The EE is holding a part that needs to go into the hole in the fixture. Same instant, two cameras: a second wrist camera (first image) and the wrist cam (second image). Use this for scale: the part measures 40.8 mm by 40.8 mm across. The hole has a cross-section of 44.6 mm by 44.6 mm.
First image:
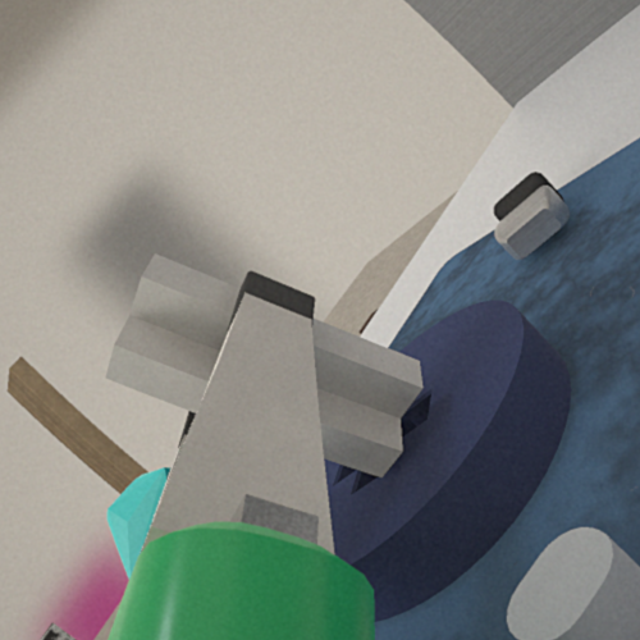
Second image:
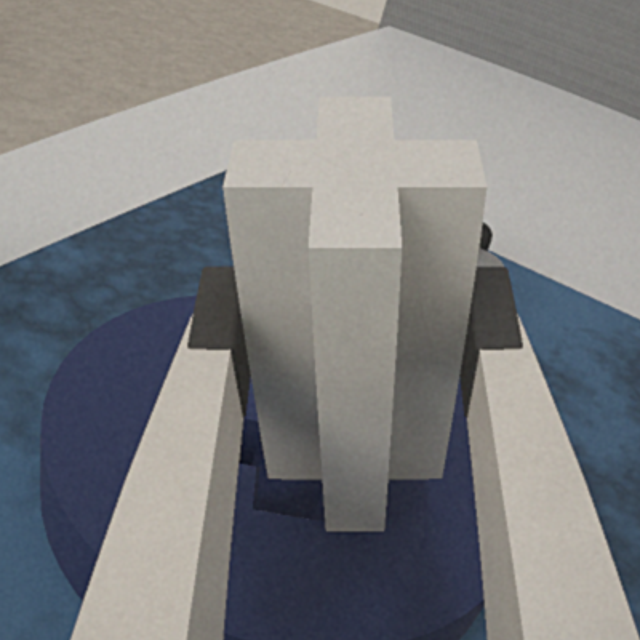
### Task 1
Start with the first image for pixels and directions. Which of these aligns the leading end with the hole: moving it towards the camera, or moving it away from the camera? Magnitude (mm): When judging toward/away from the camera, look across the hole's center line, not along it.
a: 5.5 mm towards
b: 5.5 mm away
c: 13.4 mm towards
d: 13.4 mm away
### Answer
d
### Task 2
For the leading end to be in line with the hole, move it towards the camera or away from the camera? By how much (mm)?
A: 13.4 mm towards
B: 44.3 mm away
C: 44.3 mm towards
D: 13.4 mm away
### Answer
D
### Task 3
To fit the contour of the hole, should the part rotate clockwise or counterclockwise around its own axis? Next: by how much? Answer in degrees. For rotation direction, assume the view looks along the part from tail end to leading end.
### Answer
Counterclockwise, 0.3 deg
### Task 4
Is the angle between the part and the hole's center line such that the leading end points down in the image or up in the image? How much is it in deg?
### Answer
Up, 20.5 deg
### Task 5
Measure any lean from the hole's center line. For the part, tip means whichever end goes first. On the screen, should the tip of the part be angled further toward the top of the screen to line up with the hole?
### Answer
No
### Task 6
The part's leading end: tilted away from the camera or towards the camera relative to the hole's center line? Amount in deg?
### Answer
Away, 3.1 deg
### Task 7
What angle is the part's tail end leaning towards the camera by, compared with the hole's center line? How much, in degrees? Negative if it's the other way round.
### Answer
3.1
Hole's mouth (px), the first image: [381, 438]
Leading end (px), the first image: [389, 417]
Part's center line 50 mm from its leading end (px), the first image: [243, 363]
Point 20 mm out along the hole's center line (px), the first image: [339, 401]
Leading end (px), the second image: [355, 456]
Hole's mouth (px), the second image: [295, 447]
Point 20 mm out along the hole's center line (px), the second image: [314, 388]
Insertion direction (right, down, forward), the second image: [-0.27, 0.88, 0.39]
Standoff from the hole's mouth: 7.5 mm
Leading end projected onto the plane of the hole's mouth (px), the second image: [347, 477]
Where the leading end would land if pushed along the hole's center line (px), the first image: [405, 432]
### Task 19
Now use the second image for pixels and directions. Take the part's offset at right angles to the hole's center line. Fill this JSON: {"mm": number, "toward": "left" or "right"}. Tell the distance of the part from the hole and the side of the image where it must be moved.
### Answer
{"mm": 14.6, "toward": "left"}
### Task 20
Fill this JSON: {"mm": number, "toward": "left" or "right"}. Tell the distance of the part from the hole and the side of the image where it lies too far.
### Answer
{"mm": 14.6, "toward": "right"}
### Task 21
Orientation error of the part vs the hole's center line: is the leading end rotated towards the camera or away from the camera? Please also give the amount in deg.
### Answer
Away, 17.1 deg
